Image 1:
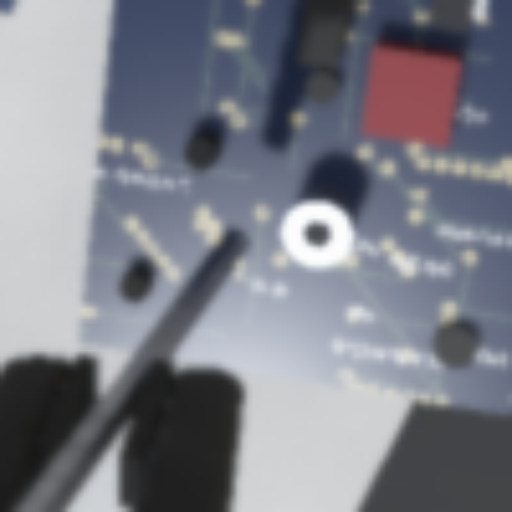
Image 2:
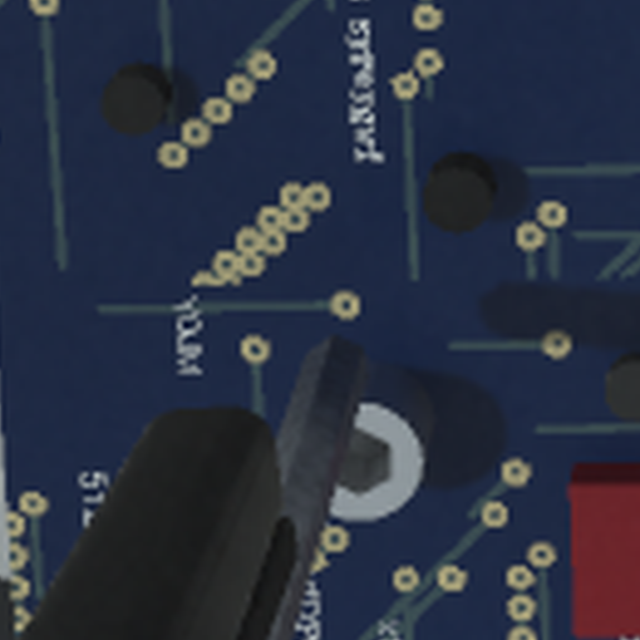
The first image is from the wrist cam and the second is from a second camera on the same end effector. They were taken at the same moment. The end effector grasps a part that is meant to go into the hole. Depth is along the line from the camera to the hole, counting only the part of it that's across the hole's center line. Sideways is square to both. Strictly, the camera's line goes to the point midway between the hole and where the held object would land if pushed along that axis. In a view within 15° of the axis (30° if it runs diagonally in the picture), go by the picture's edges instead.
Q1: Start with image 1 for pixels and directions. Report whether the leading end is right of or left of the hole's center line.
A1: Left

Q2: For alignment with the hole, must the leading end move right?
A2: Yes

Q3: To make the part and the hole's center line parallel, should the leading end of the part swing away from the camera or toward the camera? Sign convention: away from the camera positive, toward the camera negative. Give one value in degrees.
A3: -1

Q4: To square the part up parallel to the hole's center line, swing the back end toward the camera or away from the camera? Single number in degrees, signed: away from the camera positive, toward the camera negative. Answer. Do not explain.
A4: 1

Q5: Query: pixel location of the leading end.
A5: (235,241)

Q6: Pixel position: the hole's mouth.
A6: (317,234)

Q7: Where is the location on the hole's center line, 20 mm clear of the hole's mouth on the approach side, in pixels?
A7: (283,320)

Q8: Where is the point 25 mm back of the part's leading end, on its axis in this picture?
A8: (162,343)

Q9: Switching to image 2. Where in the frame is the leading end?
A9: (337,364)

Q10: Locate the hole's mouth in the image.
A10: (357,461)

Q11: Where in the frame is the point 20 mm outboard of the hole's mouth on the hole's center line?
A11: (300,639)

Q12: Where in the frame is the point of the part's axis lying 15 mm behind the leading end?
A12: (303,471)

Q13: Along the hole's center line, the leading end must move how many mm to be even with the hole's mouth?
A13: 4.9 mm

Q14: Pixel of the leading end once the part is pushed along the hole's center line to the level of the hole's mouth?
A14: (351,326)

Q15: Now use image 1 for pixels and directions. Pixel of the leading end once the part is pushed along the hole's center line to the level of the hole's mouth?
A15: (244,222)
